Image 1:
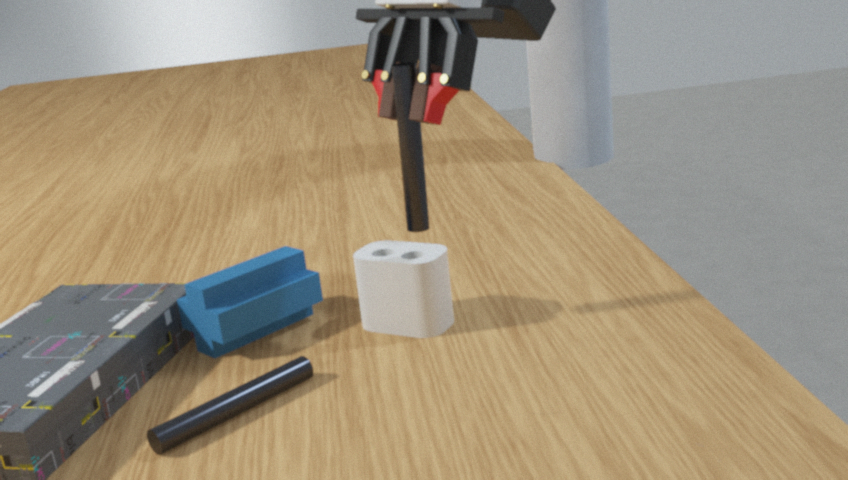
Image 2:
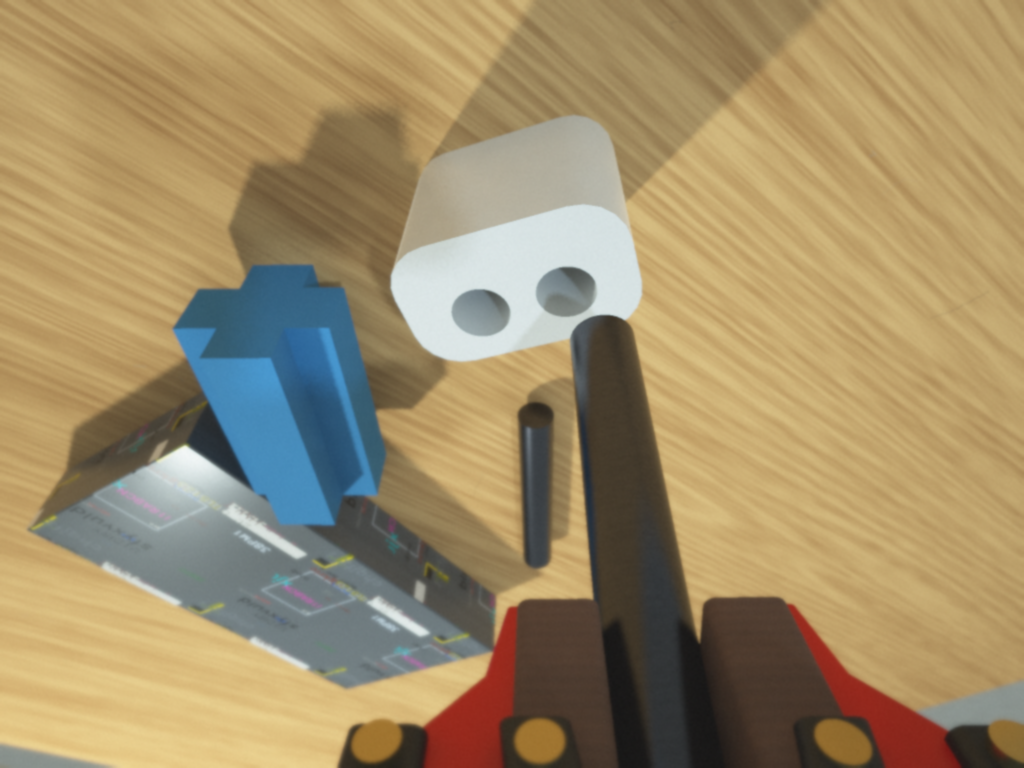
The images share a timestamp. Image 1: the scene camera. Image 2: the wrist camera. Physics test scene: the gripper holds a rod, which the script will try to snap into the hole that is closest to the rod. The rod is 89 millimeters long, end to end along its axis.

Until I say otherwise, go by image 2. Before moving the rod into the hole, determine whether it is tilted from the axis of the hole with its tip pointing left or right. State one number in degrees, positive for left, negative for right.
1
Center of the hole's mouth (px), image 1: (412, 255)
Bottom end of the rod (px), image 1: (418, 228)
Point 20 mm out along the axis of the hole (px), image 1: (409, 220)
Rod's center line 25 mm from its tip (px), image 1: (414, 184)
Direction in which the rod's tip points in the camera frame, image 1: [0.08, 0.94, 0.33]
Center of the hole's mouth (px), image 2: (566, 292)
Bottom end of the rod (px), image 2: (602, 340)
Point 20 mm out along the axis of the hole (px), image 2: (569, 354)
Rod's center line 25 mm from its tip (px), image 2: (616, 436)
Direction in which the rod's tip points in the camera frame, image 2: [0.01, -0.69, 0.73]
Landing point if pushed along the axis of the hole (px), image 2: (596, 290)
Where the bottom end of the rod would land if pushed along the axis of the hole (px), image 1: (421, 256)
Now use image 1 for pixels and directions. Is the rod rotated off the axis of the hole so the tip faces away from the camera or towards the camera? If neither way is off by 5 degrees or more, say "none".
none
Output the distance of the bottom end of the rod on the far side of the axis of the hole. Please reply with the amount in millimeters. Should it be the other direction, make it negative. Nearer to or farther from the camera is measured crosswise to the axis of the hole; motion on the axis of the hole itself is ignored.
-4
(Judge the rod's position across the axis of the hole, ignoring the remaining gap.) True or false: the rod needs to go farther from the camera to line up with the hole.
True
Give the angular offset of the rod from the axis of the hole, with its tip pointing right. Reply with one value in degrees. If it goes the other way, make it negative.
-1
